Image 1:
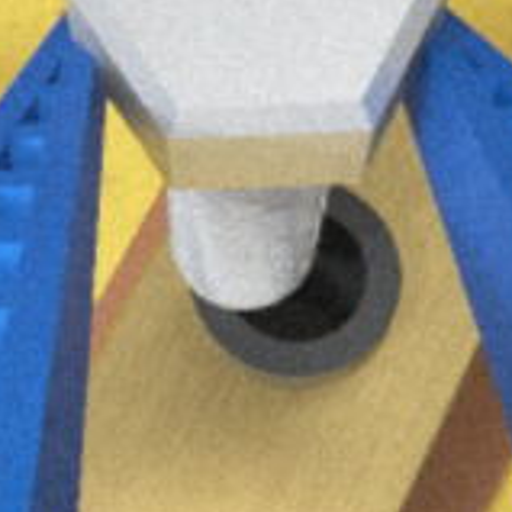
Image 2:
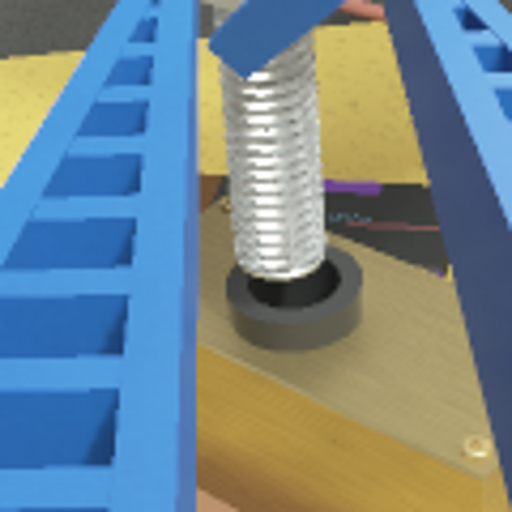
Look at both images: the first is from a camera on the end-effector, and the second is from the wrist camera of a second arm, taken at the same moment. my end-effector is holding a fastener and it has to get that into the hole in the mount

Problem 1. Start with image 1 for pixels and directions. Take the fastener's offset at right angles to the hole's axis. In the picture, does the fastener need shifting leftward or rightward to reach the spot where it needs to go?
It needs shifting rightward.
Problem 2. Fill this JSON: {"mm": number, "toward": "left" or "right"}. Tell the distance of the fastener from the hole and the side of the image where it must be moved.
{"mm": 8, "toward": "right"}
